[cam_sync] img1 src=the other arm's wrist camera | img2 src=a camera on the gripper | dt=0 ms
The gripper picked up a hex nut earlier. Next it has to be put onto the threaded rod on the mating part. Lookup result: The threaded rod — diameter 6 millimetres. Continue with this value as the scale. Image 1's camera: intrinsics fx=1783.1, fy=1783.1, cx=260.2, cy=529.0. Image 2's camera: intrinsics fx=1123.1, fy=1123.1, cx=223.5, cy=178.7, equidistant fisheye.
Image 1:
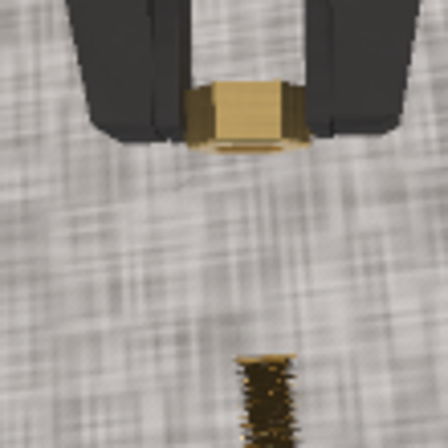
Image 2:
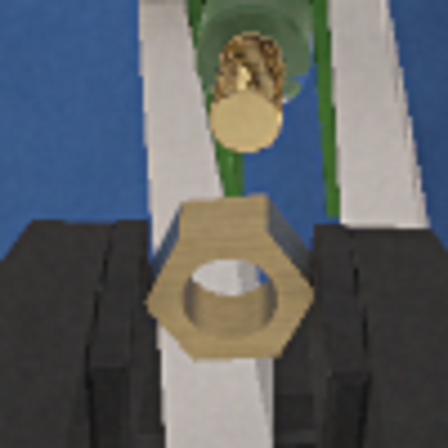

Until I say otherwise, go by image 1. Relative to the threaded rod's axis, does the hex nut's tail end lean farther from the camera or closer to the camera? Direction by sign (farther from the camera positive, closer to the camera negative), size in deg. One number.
1

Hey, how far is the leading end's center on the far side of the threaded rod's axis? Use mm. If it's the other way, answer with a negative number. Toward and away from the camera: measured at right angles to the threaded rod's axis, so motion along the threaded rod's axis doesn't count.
-1.1

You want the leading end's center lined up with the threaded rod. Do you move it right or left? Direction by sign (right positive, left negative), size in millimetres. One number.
0.1

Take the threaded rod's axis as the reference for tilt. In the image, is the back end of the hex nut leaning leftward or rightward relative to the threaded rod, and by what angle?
Rightward, 3°

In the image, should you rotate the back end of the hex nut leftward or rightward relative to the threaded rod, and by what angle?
Leftward, 3°
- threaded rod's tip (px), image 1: x=265, y=355
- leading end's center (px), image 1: x=248, y=148
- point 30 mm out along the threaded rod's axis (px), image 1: x=240, y=10
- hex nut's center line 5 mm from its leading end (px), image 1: x=247, y=90
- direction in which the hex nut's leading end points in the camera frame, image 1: [0.02, 1.00, 0.10]
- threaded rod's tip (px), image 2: x=245, y=122
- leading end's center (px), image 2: x=230, y=257
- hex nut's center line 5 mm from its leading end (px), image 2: x=229, y=299
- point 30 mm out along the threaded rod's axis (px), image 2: x=218, y=354
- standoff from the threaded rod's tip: 18.0 mm
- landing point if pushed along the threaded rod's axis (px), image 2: x=244, y=135
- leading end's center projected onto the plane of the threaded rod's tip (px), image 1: x=263, y=355
